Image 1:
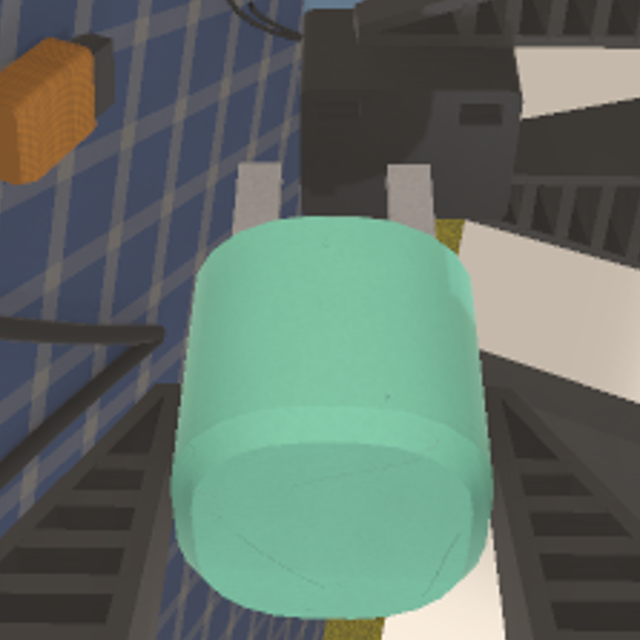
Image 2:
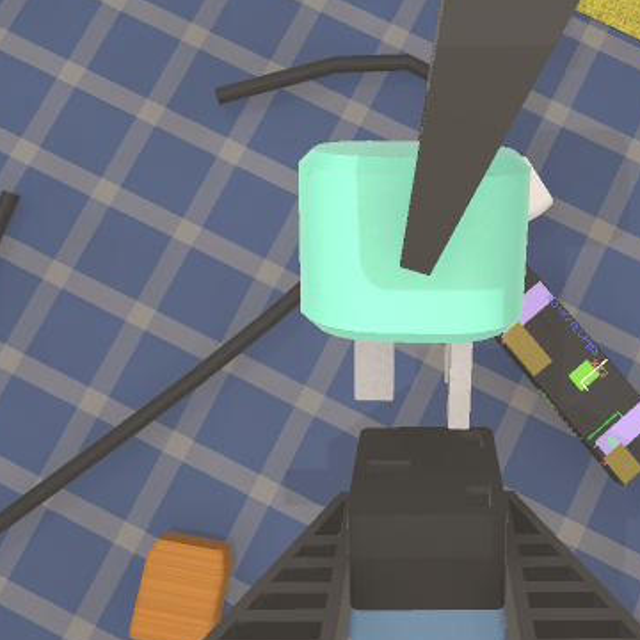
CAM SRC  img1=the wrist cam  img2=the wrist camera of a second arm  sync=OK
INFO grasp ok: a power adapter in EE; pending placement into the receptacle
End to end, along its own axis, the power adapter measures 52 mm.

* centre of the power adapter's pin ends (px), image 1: (334, 215)
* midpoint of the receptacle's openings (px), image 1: (407, 157)
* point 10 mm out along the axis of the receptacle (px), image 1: (410, 205)
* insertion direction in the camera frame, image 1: [0.02, -0.62, 0.78]
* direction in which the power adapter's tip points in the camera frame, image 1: [0.01, -0.60, 0.80]
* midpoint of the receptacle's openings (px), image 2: (426, 466)
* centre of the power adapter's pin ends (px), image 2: (410, 398)
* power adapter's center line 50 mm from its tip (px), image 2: (415, 160)
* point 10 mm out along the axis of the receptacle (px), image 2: (426, 419)
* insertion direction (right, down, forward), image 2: [0.01, 0.97, 0.24]
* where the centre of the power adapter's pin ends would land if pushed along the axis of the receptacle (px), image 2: (410, 438)
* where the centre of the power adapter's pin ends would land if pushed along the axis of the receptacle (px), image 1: (334, 171)

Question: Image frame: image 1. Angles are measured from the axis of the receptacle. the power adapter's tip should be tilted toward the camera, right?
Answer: yes

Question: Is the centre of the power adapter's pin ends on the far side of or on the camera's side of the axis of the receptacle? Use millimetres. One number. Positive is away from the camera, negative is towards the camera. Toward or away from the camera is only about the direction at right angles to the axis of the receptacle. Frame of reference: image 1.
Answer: 2.9

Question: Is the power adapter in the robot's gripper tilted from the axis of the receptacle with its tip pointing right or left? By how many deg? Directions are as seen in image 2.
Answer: left, 1.7°

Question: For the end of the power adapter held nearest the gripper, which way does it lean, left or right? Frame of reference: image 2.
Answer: right
